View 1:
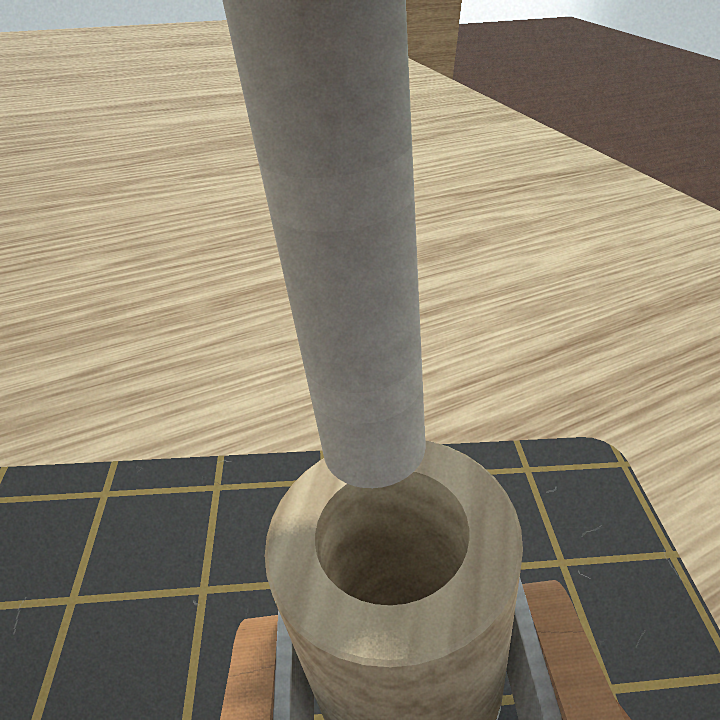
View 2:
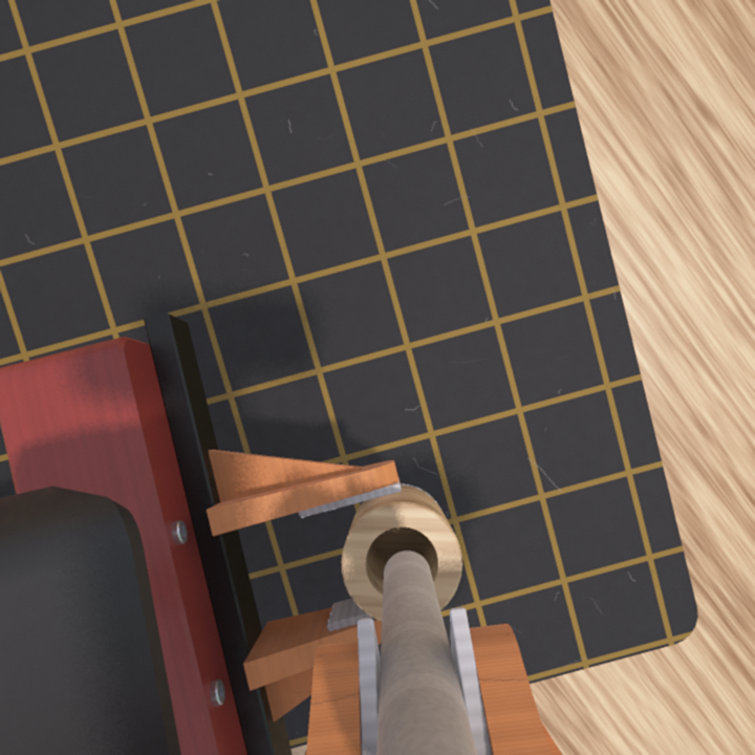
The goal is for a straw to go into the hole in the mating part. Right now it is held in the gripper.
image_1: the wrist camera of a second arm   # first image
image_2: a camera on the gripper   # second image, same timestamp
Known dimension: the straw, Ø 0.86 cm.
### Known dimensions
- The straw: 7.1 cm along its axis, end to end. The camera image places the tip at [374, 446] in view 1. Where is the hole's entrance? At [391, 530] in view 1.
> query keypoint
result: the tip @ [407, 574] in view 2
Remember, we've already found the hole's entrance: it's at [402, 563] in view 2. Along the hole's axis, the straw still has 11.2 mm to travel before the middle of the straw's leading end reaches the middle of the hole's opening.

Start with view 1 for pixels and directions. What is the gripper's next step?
It's lined up and straight, so push it straight in.
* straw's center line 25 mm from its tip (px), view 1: [334, 149]
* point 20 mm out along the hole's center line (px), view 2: [404, 593]
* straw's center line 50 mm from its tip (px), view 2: [421, 708]
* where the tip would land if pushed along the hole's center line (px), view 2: [405, 560]
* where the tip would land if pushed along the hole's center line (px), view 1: [384, 523]
